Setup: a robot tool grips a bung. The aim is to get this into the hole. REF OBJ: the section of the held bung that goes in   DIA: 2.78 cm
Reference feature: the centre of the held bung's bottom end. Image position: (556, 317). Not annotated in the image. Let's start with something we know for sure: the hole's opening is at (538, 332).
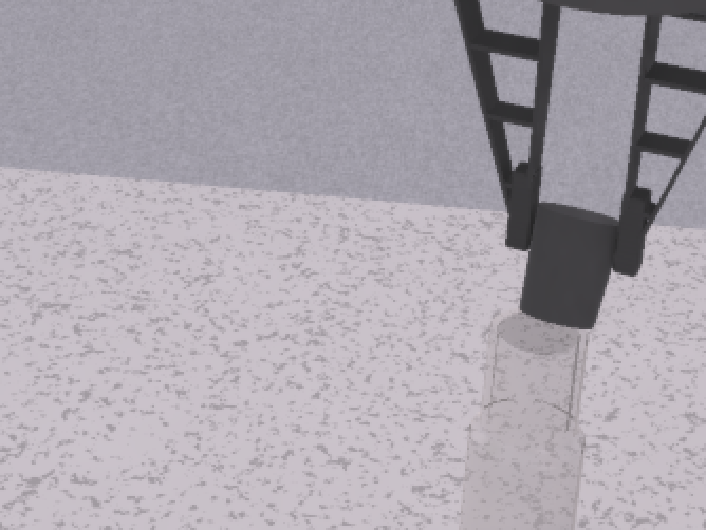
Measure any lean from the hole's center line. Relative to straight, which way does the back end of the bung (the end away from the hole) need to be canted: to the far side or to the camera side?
Camera side
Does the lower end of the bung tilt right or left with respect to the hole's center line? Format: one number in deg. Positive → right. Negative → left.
-7
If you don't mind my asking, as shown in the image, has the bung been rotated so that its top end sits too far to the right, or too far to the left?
Its top end sits 7° too far to the right.
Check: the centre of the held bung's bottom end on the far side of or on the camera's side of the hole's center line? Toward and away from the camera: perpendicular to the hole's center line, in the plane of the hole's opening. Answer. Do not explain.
Camera's side
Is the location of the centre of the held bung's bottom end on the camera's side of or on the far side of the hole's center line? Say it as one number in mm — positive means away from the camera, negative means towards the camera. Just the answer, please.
-19.0
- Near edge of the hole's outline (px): (536, 353)
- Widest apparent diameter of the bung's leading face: 77 px
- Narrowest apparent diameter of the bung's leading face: 14 px
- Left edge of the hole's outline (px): (498, 327)
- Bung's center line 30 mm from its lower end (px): (577, 230)
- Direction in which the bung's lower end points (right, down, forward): [-0.22, 0.97, 0.08]
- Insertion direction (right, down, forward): [-0.06, 0.92, 0.39]
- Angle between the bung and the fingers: 20°
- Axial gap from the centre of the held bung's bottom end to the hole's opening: 17.8 mm
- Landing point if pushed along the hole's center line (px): (551, 363)
